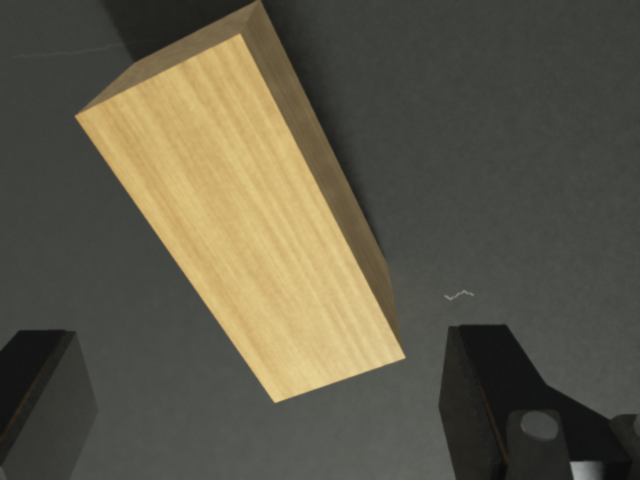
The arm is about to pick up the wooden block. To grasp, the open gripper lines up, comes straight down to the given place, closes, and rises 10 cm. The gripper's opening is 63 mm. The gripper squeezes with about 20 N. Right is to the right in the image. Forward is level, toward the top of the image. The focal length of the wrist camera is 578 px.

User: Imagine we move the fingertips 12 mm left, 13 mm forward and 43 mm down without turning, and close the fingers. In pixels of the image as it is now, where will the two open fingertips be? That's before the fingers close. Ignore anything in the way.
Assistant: (87, 198) and (360, 194)

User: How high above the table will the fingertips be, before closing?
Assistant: 0 mm

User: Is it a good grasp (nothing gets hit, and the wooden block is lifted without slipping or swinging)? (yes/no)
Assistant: no

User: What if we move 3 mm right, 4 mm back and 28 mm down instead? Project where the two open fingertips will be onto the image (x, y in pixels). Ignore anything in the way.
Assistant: (147, 298) and (429, 294)

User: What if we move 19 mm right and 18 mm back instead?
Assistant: (207, 441) and (532, 437)
